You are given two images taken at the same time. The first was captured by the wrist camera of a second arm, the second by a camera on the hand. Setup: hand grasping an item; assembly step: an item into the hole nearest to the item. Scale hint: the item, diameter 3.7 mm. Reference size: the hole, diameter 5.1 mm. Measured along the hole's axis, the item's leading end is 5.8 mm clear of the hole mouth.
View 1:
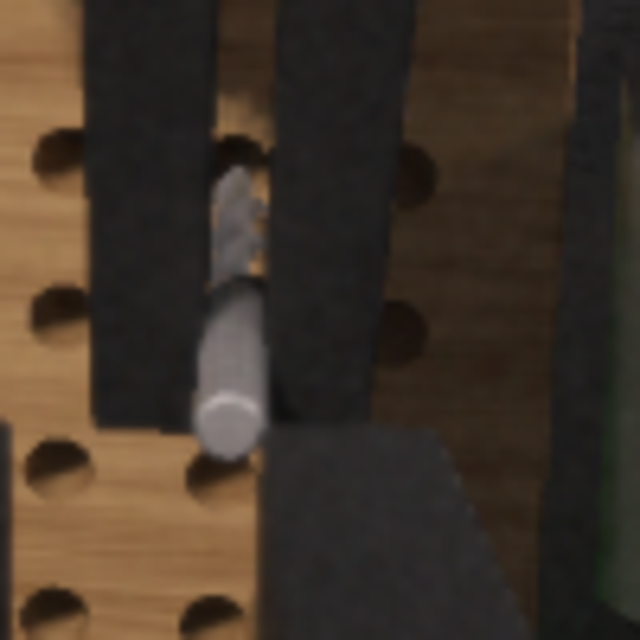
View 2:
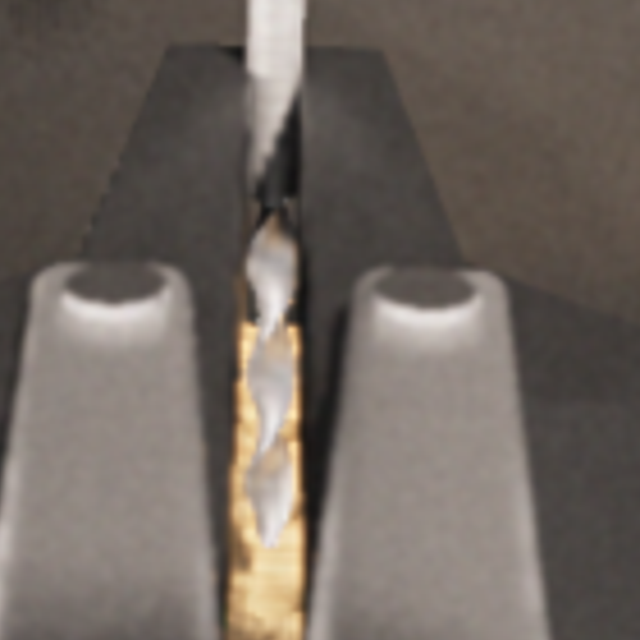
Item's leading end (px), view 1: (240, 193)

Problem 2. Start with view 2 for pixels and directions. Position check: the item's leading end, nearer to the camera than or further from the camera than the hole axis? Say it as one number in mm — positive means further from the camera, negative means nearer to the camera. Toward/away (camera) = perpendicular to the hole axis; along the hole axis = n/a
0
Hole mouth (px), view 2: (273, 597)
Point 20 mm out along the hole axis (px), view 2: (277, 357)
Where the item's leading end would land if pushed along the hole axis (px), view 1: (242, 167)
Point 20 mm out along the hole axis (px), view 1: (228, 265)

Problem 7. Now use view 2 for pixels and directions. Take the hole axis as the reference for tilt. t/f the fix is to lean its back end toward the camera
false

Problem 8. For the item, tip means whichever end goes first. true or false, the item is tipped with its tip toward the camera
false
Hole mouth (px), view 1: (234, 169)
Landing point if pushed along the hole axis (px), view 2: (266, 598)
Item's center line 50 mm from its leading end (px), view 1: (229, 423)

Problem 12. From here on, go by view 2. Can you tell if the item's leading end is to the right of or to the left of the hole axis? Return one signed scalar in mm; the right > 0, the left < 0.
-1

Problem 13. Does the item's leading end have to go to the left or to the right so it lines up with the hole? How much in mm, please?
Right, 1 mm
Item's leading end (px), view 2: (267, 531)

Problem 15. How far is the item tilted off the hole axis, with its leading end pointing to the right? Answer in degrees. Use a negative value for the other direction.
0.2
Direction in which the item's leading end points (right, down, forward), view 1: [0.03, -0.21, 0.98]
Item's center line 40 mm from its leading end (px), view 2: (275, 37)
